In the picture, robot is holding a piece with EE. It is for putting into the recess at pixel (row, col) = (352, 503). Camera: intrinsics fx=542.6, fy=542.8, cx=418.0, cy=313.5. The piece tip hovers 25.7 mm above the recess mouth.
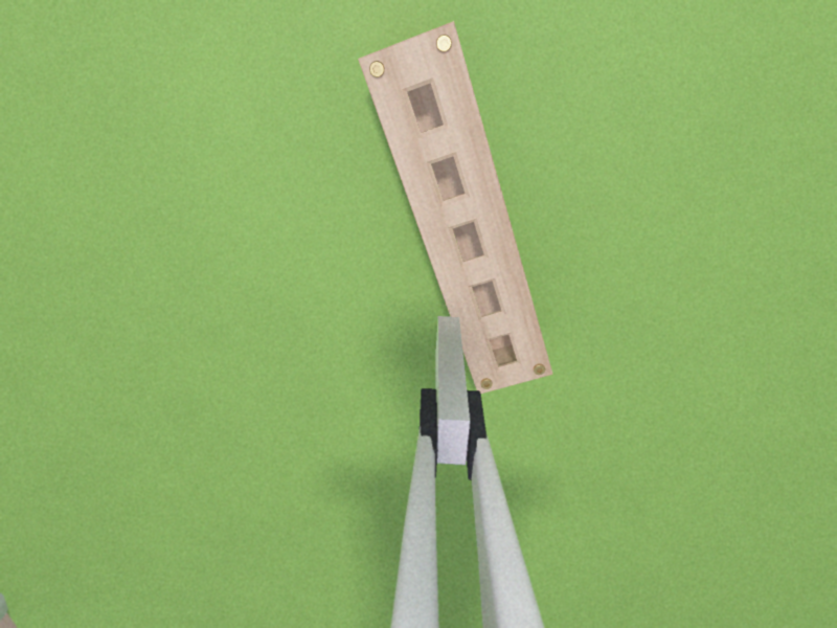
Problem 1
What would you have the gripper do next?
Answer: Tilt the piece's rear end 4° farther from the camera, pivoting on its tip. Twist it 22° counterclockwise, as seen from its rear end. Move the piece 23 mm right and 28 mm farther from the camera. Then slide it straight in.

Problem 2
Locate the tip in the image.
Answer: (447, 333)

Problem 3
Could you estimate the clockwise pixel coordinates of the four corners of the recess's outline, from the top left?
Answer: (489, 341), (509, 335), (518, 363), (498, 369)

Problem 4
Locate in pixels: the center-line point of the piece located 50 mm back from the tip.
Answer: (450, 400)

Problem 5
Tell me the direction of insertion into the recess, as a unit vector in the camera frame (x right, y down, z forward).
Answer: [0.02, -0.45, 0.89]

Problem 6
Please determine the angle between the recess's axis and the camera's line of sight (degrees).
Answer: 31°

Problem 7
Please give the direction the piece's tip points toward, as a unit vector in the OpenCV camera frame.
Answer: [0.03, -0.39, 0.92]

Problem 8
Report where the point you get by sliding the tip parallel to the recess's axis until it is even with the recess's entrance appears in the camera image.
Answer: (446, 305)

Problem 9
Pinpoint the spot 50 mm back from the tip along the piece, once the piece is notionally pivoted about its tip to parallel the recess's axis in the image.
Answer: (451, 408)

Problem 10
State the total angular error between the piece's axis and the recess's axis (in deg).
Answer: 4°
